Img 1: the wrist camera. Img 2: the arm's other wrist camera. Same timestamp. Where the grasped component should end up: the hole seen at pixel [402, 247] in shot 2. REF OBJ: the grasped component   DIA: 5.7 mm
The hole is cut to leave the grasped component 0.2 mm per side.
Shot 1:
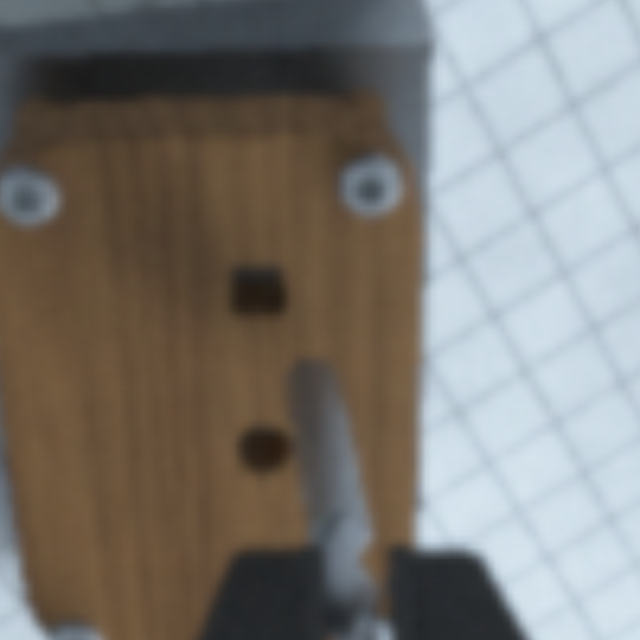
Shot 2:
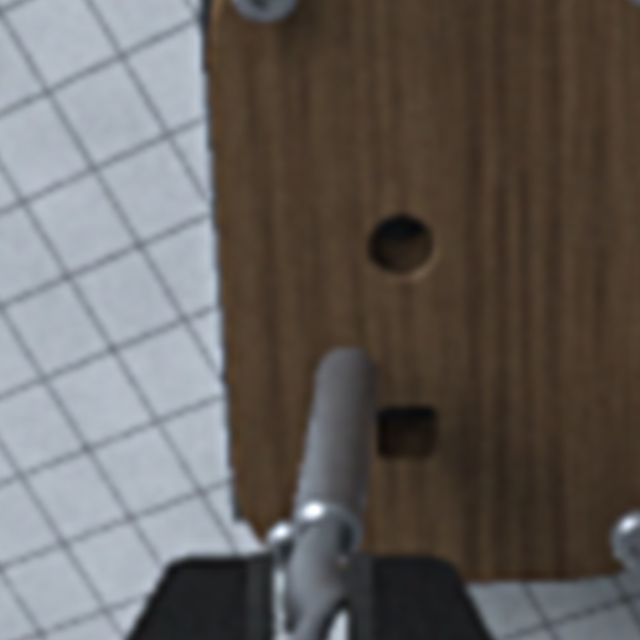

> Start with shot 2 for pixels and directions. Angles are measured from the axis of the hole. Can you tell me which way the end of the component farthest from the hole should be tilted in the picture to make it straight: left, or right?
Right

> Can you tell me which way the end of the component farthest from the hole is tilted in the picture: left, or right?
Left

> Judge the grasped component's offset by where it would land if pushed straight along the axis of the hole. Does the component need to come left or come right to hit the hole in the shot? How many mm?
Right, 5.1 mm

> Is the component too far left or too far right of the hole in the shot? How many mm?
Left, 5.1 mm

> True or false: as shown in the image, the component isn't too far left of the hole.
False

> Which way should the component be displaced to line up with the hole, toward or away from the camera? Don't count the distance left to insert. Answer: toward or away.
toward

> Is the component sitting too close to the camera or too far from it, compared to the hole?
Too far
